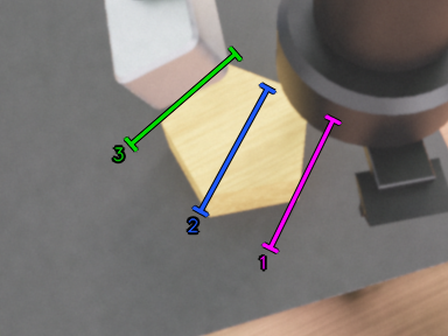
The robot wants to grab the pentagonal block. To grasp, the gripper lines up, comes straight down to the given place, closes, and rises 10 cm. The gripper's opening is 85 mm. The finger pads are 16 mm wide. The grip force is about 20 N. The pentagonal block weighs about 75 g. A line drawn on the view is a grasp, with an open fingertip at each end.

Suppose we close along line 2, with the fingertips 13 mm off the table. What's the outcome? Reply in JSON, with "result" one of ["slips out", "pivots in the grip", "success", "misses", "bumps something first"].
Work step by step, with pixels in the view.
Open fingertips: (200, 211) and (267, 88)
Way in: clear.
The fingers overlap it by 15 mm from their tips.
Width at the pads: 77 mm
Once gripped, the pads press on it head-on.
Weight: about 75 g
Center of mass: (241, 142), 5 mm horizontally from the middle of where it's gripped
The pads can hold that.
Answer: {"result": "success"}
